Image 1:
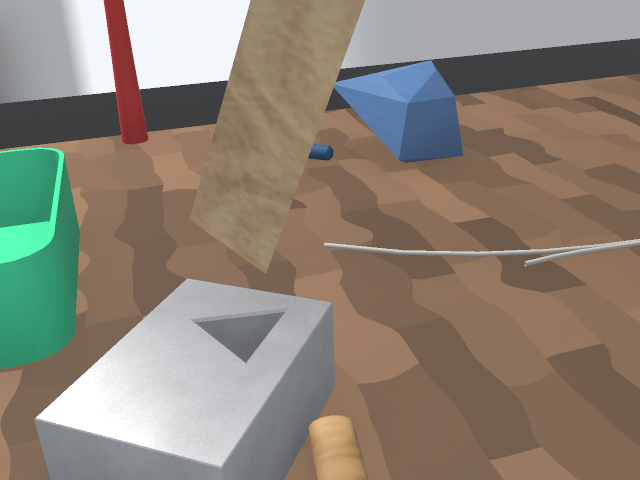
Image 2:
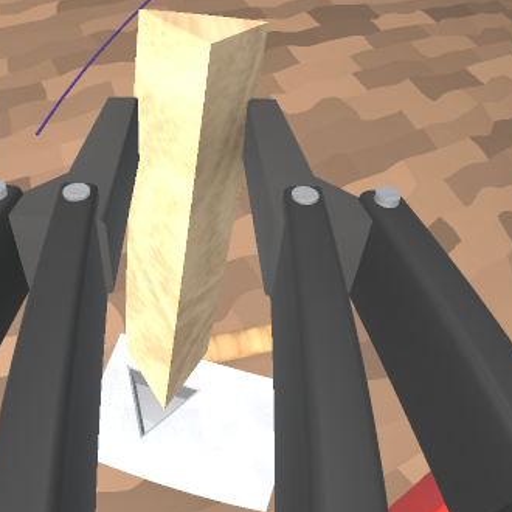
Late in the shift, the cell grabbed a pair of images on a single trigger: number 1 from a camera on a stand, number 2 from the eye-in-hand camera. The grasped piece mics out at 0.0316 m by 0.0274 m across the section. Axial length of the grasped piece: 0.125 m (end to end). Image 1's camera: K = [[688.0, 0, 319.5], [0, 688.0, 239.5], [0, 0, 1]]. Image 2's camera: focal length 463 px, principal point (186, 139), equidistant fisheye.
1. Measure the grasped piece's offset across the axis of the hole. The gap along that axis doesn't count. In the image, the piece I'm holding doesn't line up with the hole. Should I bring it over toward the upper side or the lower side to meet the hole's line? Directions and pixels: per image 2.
lower
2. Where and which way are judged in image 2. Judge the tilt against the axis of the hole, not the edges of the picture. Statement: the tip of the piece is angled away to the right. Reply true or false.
false
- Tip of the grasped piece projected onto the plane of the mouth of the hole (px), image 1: (253, 336)
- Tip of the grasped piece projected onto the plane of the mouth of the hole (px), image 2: (167, 387)
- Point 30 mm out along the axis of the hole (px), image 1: (234, 251)
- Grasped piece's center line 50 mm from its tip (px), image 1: (293, 93)
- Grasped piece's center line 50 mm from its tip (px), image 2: (176, 274)
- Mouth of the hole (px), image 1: (241, 328)
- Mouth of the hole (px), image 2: (156, 397)
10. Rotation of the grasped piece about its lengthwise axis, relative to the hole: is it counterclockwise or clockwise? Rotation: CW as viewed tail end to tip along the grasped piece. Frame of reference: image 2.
Counterclockwise
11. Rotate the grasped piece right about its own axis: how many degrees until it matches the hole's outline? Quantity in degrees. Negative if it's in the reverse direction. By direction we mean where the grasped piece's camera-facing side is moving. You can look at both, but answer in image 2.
-17
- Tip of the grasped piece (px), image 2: (165, 368)
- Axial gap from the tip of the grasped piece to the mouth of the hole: 37.3 mm
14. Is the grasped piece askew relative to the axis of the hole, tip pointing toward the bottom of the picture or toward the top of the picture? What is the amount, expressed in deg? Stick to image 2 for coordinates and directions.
Down, 21 deg
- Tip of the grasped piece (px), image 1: (245, 237)
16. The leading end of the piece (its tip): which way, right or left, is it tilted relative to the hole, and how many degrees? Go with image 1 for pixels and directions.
Left, 20°
